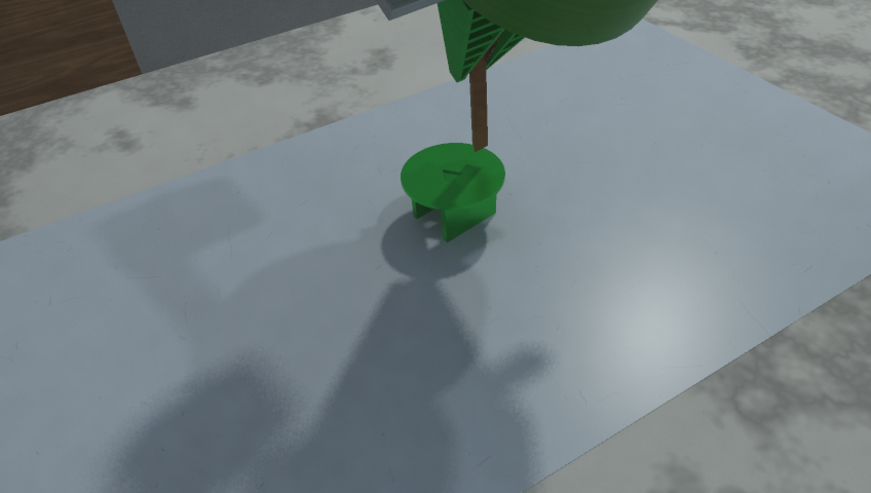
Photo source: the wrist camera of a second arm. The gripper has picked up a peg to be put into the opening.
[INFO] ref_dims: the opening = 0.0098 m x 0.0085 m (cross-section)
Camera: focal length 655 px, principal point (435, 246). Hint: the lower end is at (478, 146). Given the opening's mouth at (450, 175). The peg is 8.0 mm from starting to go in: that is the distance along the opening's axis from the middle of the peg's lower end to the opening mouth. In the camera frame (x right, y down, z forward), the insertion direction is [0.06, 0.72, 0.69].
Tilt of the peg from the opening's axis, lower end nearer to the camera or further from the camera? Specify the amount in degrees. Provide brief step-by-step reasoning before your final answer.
Lower end at (478, 146)
30 mm back along its center line: (476, 90)
If it were straight, that would be at (477, 90)
The difference has a component of 0.5 px nearer to the camera
At about 1.2 px/mm, that's 0.5 / 1.2 = 0.4 mm
Its rear end leans asin(0.4 / 30) = 1° that way, so its lower end points further from the camera
=> further, 1 deg
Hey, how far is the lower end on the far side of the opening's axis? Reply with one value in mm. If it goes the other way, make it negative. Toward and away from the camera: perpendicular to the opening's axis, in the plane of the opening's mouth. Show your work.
Lower end at (478, 146), opening at (450, 175)
Gap along the axis ≈ 8.0 mm
Pushed straight in, it lands at (478, 160)
Its miss has a component of 13.2 px further from the camera
Scale that way ≈ 1.29 px/mm
Offset = 13.2 / 1.29 = 10.2 mm
=> 10.2
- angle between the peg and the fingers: 32 deg
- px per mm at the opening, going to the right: 2.1
